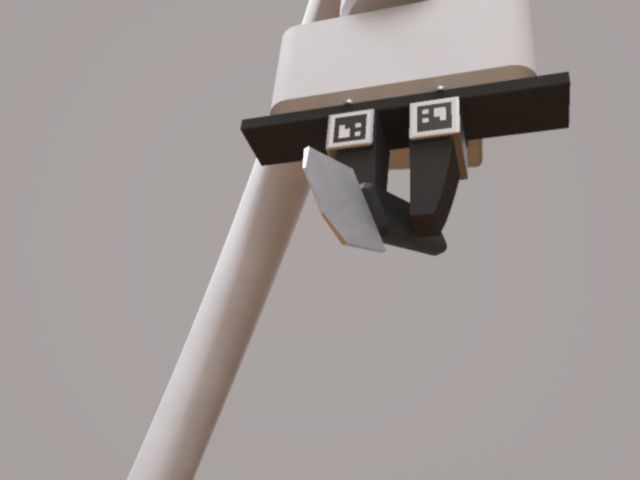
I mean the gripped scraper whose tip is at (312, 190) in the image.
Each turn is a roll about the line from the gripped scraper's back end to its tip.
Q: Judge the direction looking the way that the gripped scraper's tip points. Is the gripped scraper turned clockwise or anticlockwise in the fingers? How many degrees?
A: 19 degrees clockwise

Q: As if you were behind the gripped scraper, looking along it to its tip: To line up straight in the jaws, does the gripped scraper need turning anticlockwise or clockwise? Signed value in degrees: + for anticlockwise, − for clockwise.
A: 19

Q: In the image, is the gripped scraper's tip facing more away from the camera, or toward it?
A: toward

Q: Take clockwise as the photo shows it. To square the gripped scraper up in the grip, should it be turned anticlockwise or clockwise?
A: clockwise

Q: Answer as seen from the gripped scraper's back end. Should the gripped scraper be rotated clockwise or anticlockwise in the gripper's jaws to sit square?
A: anticlockwise
